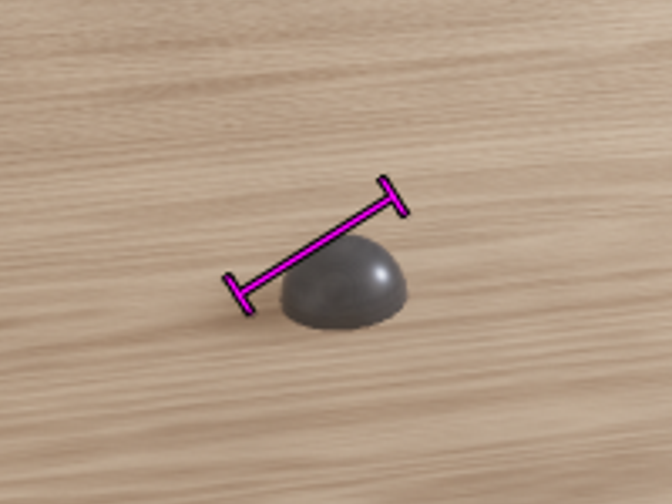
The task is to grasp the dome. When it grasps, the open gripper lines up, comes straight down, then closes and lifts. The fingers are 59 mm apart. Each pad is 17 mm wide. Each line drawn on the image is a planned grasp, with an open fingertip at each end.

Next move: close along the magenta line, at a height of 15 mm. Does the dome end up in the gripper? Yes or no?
No
